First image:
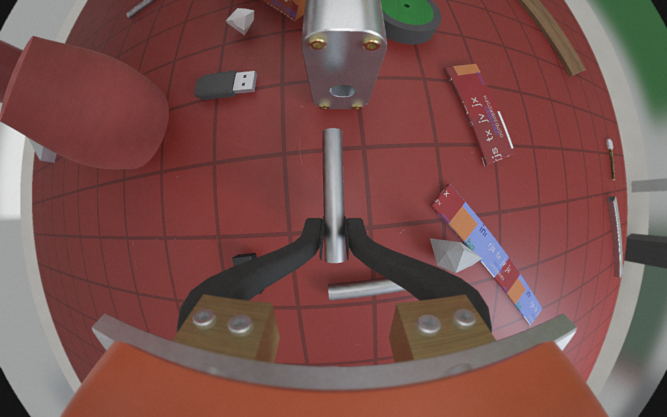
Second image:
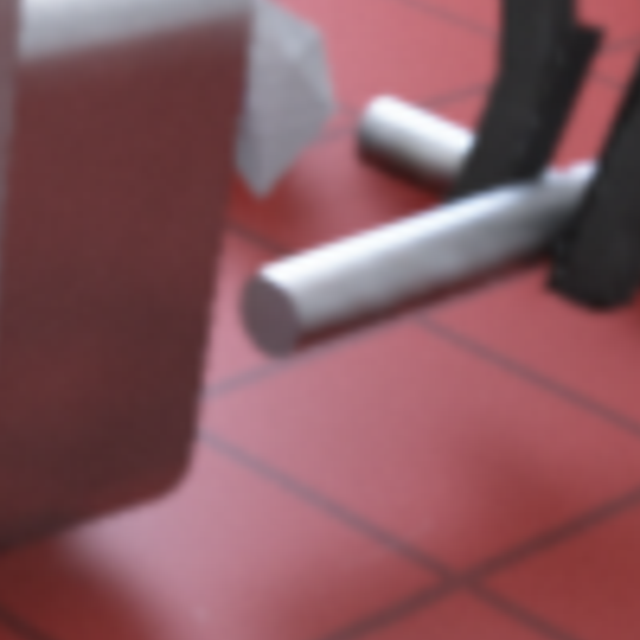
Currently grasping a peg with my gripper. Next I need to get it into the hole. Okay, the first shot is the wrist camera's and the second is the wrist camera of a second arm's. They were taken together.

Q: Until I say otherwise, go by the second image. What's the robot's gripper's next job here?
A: Move the peg 7.6 mm toward the top of the picture. Then guide it straight in.

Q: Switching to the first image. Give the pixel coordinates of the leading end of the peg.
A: (332, 131)

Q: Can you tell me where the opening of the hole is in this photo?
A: (343, 91)

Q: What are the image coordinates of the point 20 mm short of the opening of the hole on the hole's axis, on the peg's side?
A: (343, 134)

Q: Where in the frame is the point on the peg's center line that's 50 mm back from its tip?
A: (334, 248)

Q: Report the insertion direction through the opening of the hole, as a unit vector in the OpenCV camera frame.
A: [0.00, -1.00, 0.02]

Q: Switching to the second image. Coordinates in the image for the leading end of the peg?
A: (268, 316)

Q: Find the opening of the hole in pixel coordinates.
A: (115, 278)

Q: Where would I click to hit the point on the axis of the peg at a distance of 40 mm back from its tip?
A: (539, 223)

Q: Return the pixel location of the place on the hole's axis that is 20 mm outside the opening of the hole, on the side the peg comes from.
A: (269, 236)

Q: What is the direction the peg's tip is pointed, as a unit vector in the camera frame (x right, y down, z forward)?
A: [-0.78, 0.28, -0.56]

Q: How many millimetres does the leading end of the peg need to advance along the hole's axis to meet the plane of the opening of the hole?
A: 16.7 mm

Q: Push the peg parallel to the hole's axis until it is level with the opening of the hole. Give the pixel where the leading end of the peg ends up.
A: (140, 354)

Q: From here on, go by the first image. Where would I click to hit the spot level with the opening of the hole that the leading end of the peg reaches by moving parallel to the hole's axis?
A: (332, 97)
